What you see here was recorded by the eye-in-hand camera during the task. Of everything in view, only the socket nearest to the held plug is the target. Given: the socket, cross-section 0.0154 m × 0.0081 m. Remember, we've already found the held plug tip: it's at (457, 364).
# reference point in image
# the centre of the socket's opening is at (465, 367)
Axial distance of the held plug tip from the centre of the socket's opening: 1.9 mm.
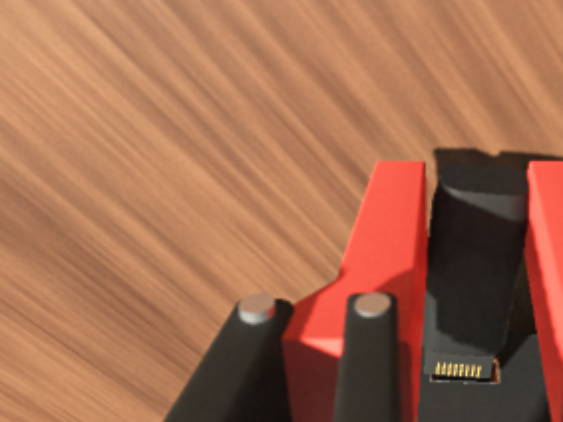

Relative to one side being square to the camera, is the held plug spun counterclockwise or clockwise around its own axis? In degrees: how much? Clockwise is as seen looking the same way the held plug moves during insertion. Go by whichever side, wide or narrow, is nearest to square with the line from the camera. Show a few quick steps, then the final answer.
Across its tip, its midline runs from (424, 361) to (489, 366)
Square to the camera, that would run from (424, 359) to (489, 369)
So it's rolled about 7° counterclockwise
So: Counterclockwise, 7°
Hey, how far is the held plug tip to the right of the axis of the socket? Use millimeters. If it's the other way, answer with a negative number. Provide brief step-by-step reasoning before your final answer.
Tip at (457, 364), socket at (465, 367)
Gap along the axis ≈ 1.9 mm
Pushed straight in, it lands at (456, 369)
Its miss has a component of 8.2 px left
Scale that way ≈ 4.35 px/mm
Offset = 8.2 / 4.35 = 1.9 mm
So: -1.9
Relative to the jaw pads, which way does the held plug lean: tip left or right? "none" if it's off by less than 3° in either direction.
Left
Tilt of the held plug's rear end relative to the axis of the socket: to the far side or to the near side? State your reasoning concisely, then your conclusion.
If it were straight, the held plug would be seen about 41° from end-on
It's seen about 44° from end-on
Its rear end leans 44 - 41 = 3° to the far side, so its tip points to the near side
So: Far side
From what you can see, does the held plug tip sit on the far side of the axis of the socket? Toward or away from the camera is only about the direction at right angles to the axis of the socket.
No
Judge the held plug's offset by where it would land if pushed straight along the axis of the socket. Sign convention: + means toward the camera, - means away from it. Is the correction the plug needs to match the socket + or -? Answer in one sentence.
The correction is -.
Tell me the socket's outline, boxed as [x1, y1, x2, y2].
[431, 352, 499, 382]
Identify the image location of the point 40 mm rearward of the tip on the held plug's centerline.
(479, 220)
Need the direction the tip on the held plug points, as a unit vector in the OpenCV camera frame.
[-0.11, 0.84, 0.53]
